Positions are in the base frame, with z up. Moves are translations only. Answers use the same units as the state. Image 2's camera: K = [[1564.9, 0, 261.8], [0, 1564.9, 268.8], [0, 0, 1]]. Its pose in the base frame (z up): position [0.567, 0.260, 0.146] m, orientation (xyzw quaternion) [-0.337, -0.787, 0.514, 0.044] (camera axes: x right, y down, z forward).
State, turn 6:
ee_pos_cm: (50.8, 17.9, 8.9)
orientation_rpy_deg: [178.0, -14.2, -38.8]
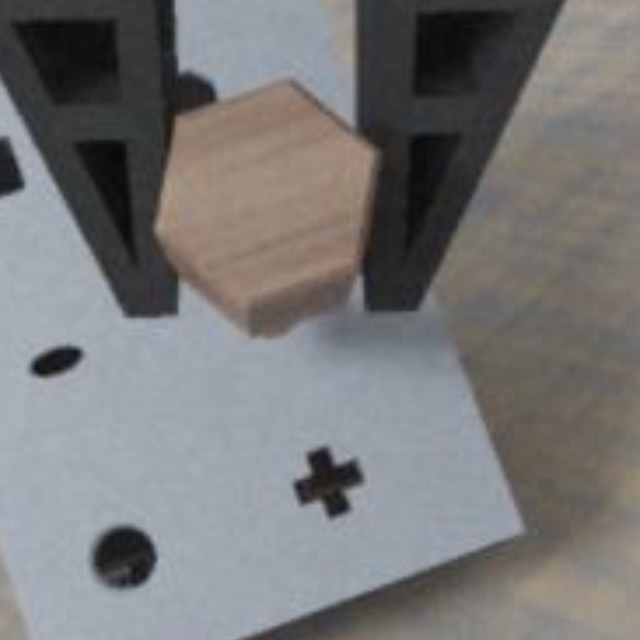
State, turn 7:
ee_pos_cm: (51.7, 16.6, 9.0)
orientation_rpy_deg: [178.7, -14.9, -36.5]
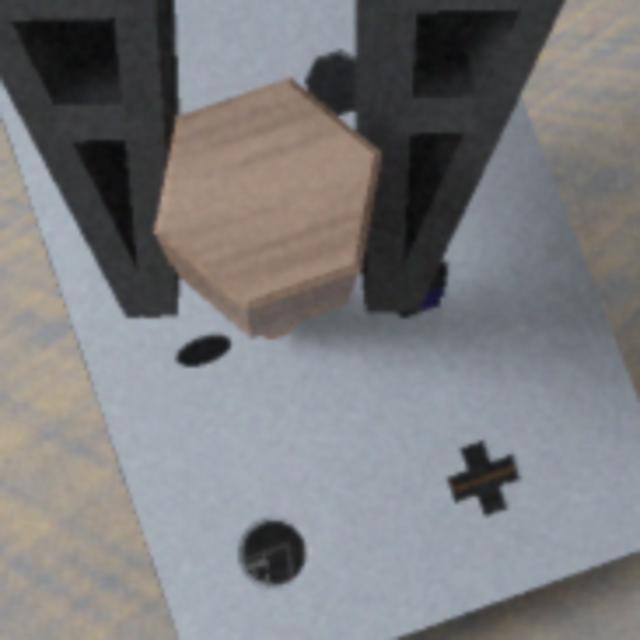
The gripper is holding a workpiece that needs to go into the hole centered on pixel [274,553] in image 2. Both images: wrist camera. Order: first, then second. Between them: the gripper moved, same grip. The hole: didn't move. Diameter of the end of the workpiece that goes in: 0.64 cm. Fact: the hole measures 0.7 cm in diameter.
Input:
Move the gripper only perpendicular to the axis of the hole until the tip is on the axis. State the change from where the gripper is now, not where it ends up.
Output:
(1.4, 0.9, -2.0)
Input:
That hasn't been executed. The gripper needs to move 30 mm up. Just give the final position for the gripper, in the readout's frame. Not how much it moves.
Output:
(51.7, 16.6, 12.0)
